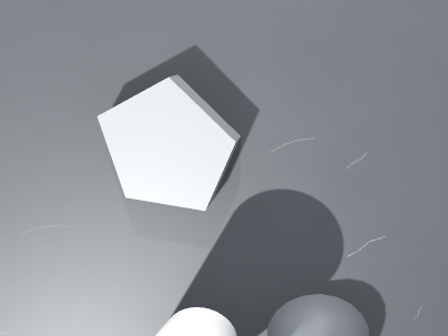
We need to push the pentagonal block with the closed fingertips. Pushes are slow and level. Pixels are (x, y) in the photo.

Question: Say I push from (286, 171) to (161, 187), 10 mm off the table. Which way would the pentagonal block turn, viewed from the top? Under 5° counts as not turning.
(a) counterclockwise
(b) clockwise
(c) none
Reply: b
